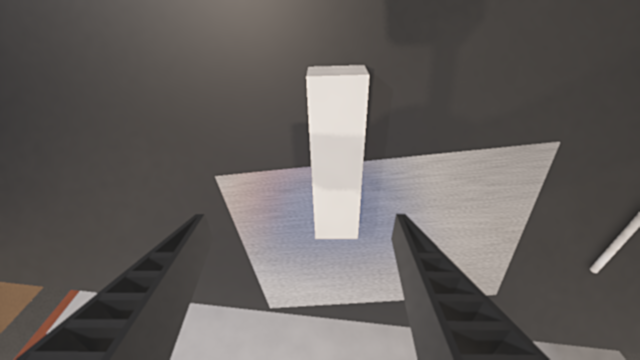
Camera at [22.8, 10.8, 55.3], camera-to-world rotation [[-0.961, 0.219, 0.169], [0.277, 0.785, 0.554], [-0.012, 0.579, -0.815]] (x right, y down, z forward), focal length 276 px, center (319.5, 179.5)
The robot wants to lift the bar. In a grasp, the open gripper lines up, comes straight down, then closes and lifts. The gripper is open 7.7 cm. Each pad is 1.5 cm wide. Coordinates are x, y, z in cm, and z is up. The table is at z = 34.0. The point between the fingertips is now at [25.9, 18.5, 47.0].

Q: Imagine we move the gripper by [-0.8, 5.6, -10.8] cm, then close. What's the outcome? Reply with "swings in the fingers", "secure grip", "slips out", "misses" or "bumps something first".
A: secure grip

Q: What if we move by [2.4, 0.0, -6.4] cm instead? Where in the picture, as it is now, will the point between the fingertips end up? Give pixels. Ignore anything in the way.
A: [271, 159]

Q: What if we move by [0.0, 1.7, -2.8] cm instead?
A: [314, 211]
